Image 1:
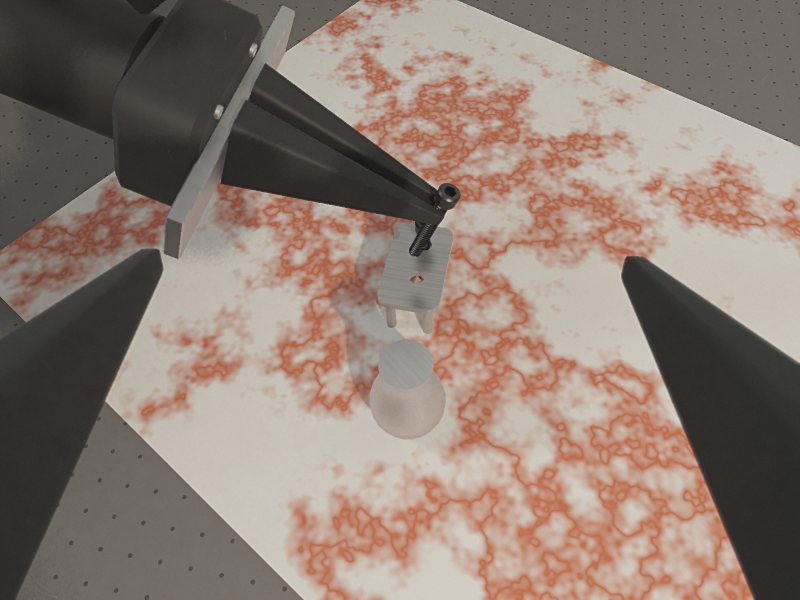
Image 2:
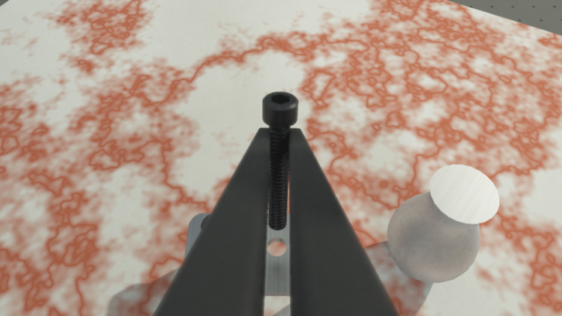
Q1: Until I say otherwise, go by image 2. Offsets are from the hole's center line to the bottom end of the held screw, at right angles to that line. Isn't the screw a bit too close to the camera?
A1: Yes

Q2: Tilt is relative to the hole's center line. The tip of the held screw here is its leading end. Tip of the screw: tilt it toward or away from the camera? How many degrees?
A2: Away, 19°

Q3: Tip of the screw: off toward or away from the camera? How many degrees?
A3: Toward, 19°

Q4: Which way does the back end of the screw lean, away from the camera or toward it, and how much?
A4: Away from the camera, 19 degrees.
